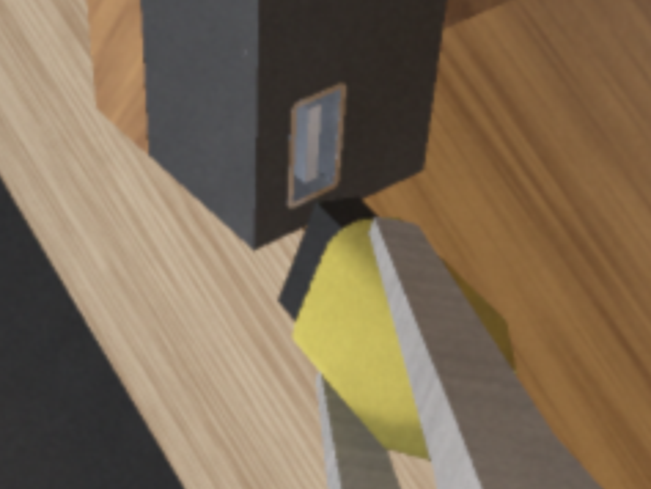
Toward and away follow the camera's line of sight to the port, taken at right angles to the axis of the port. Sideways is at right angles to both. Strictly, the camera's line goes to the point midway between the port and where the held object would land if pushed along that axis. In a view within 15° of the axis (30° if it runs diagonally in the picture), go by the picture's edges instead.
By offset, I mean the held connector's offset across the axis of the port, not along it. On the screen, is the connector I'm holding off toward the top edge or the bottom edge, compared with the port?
bottom
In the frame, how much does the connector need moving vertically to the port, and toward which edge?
11.9 mm, toward the top edge
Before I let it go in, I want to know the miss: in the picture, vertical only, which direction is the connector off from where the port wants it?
Down
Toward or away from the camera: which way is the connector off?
Toward the camera
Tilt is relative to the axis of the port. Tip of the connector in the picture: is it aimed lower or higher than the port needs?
higher
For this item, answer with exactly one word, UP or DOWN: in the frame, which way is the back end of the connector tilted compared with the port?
DOWN
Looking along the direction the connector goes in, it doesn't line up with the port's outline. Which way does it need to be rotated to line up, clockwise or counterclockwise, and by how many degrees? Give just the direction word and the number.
counterclockwise 17
